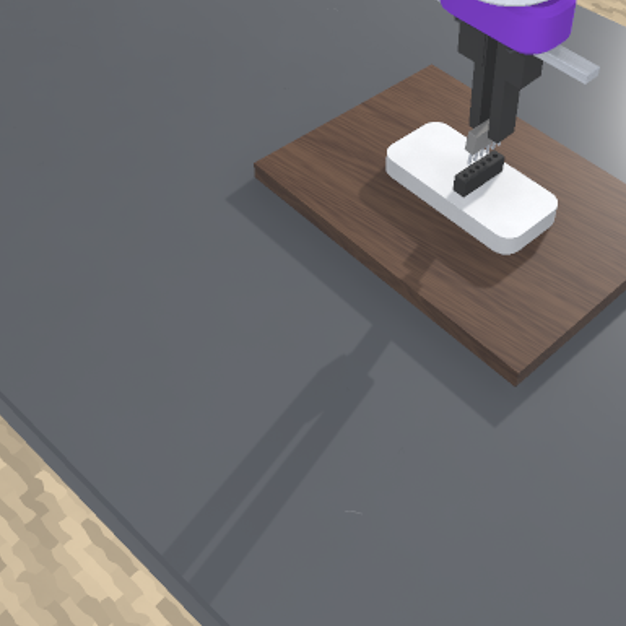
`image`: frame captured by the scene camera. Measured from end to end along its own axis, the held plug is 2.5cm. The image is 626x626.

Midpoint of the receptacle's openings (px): (480, 165)
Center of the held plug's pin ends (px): (483, 154)
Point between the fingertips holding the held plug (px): (491, 130)
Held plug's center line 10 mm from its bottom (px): (487, 141)
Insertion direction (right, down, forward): [-0.05, 0.73, 0.69]
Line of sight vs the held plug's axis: 47°
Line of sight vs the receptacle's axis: 49°
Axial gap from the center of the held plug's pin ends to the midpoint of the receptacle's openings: 7 mm
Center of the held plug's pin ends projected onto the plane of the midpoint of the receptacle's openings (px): (482, 162)
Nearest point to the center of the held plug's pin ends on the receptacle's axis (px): (481, 156)
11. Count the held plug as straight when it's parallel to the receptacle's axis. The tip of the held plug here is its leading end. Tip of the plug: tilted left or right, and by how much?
Left by 4°
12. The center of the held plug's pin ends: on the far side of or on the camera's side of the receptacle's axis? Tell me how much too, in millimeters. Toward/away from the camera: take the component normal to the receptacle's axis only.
Far side, 3 mm
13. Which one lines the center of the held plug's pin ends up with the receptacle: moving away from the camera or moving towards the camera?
Towards
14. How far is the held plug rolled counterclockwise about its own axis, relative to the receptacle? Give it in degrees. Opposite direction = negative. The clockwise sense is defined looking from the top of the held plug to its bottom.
0
